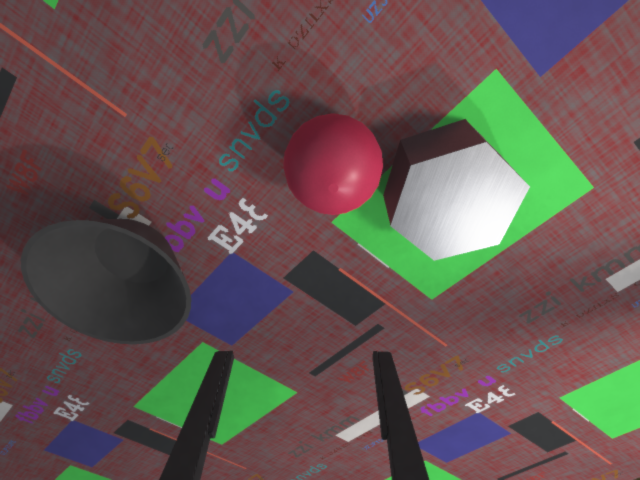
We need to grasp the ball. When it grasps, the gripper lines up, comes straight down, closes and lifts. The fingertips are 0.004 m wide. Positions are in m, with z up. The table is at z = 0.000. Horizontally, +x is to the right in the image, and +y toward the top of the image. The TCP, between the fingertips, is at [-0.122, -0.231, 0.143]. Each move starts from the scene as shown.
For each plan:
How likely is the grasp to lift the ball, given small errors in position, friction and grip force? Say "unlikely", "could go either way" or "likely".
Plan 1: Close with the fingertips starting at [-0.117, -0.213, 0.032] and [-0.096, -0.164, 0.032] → unlikely
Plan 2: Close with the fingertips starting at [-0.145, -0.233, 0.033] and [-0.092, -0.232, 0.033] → unlikely
